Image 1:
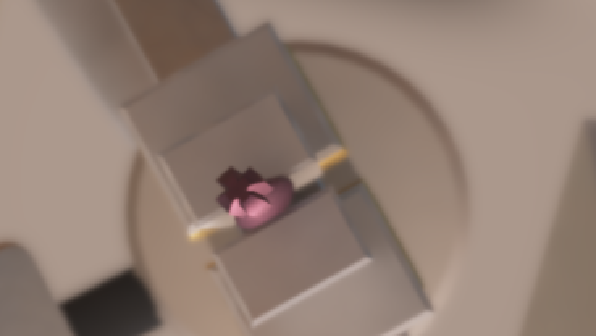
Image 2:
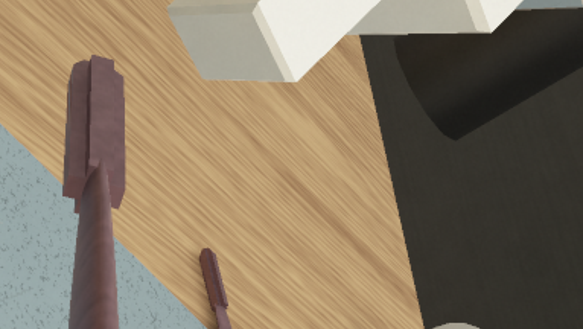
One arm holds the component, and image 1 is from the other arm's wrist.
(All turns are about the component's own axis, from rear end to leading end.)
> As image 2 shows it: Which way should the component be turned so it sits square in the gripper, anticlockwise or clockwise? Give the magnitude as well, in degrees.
Anticlockwise, 14.0 deg
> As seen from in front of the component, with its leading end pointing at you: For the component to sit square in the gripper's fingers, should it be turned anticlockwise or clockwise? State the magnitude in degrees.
Clockwise, 14.0 deg
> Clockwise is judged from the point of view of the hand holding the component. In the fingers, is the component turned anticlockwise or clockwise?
Clockwise
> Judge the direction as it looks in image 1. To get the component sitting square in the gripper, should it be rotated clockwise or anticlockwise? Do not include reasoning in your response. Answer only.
Clockwise
